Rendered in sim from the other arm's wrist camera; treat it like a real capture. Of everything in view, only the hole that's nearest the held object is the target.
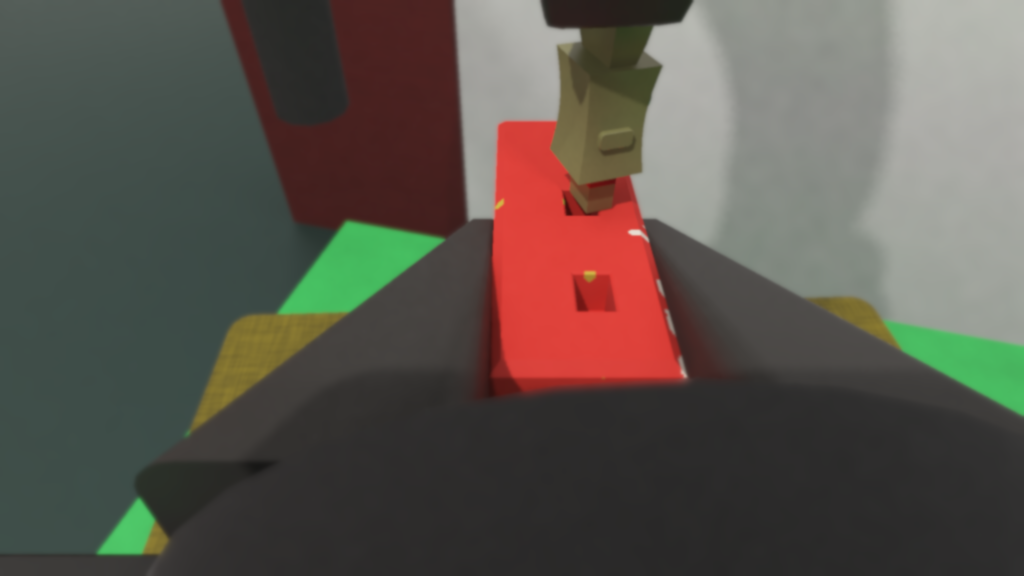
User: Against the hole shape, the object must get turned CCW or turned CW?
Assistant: CW
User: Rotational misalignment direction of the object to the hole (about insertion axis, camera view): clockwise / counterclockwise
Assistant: counterclockwise
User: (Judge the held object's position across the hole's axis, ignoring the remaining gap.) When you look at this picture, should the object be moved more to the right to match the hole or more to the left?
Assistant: left
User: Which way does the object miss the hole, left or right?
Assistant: right
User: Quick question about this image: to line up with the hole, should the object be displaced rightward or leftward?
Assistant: It should be displaced leftward.
